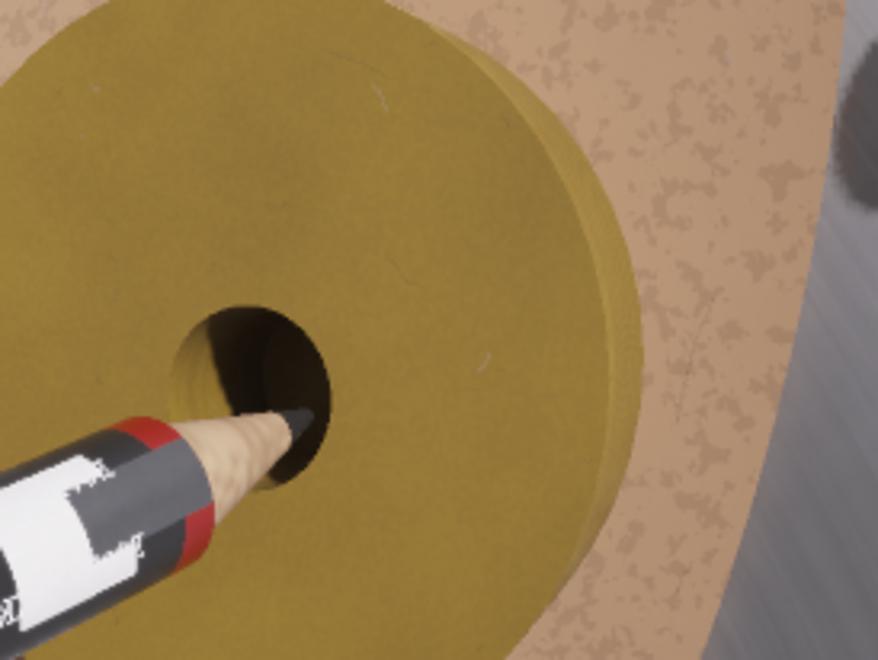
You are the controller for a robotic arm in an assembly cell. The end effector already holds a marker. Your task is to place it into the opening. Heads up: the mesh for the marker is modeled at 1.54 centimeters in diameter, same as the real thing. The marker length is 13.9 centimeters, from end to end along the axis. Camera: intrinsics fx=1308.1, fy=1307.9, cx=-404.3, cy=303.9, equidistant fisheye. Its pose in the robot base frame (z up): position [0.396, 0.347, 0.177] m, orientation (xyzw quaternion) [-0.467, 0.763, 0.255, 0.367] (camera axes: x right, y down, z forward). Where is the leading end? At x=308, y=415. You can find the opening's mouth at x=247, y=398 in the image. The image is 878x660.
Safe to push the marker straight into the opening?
No. Tilt the marker's back end 7° up in the image and 17° closer to the camera, pivoting on its leading end. Shift the marker 3.6 mm up in the image and 6.9 mm farther from the camera. Then slide it straight in.
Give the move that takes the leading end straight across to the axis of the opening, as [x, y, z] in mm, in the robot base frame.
[4.6, 6.3, 0.0]
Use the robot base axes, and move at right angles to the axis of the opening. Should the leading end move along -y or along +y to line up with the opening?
+y
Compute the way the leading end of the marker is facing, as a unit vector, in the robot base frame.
[0.07, -0.30, -0.95]
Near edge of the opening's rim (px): x=327, y=374
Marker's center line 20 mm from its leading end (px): x=191, y=475
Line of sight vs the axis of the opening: 25°
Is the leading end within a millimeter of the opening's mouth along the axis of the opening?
Yes
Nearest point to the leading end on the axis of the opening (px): x=245, y=399
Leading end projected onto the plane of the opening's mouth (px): x=309, y=415
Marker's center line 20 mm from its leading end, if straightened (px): x=231, y=440
